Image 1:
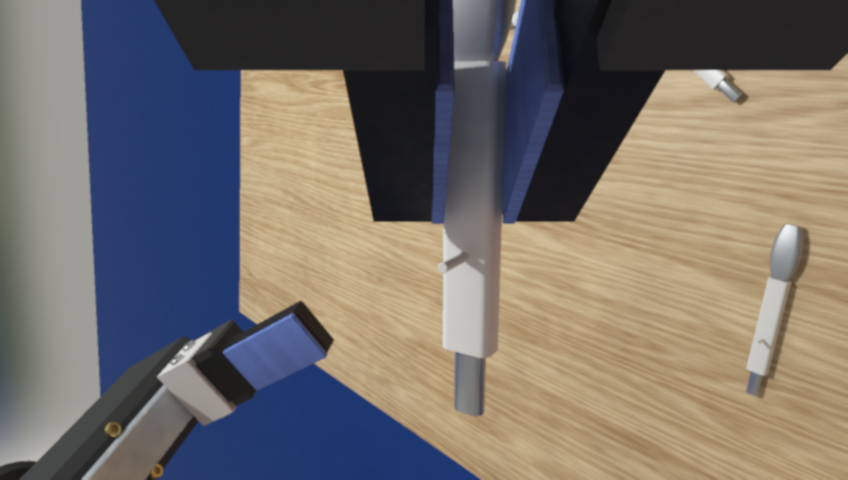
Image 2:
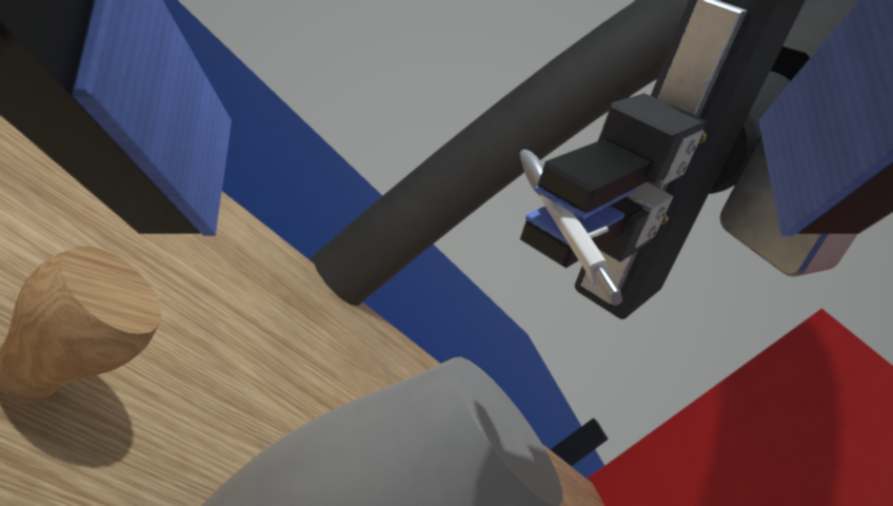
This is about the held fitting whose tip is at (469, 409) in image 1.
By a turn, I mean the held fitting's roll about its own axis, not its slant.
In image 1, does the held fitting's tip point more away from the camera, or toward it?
away
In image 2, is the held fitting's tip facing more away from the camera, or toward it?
toward
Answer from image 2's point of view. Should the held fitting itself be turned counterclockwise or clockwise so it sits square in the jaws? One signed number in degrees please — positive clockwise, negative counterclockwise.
31
